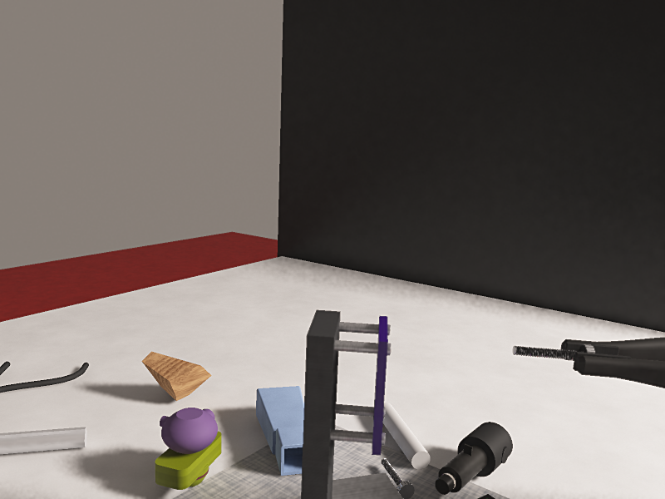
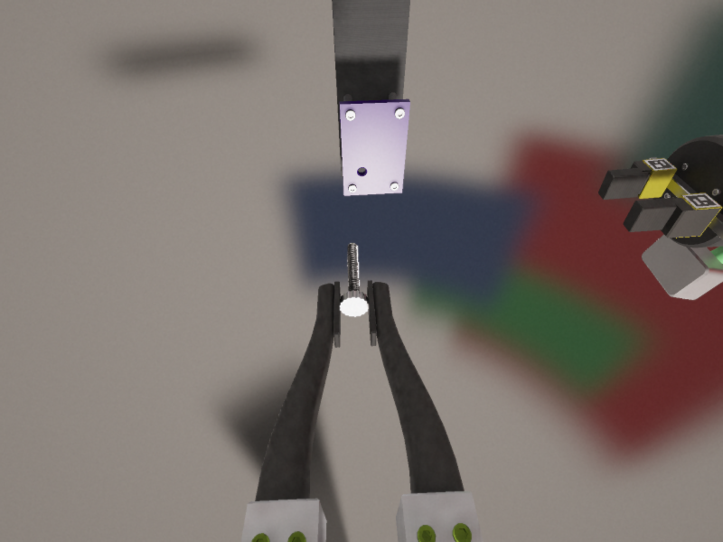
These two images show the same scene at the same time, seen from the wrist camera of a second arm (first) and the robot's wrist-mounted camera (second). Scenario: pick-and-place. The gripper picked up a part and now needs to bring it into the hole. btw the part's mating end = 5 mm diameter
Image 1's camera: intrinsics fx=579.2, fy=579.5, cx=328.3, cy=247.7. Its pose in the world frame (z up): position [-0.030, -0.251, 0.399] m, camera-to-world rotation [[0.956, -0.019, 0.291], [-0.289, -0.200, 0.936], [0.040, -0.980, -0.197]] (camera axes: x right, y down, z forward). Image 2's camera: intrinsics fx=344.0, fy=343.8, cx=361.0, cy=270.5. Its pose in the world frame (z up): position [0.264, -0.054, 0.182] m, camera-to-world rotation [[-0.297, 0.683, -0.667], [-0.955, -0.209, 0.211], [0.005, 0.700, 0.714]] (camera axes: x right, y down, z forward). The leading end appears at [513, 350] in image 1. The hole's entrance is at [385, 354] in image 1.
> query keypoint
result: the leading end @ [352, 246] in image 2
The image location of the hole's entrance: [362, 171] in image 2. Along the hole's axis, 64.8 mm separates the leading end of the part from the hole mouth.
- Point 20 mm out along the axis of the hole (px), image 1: [425, 357]
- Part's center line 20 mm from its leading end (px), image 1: [553, 353]
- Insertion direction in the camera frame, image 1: [-0.99, -0.06, 0.08]
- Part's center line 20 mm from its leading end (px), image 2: [353, 275]
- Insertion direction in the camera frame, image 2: [-0.09, -0.71, 0.70]
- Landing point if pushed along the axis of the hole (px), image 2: [345, 177]
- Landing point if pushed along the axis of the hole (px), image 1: [386, 341]
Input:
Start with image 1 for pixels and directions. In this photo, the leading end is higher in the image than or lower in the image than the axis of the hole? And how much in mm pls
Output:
Higher, 6.7 mm
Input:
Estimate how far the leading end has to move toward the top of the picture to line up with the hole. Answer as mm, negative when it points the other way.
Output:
-6.7
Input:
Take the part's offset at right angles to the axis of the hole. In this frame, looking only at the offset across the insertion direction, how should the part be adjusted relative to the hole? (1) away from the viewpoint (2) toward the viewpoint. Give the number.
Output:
2
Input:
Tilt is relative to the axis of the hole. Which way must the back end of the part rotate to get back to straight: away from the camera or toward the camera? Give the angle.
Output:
Toward the camera, 3°
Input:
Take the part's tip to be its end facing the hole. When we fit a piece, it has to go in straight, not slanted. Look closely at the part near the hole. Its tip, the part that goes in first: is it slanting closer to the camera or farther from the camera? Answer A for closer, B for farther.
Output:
A
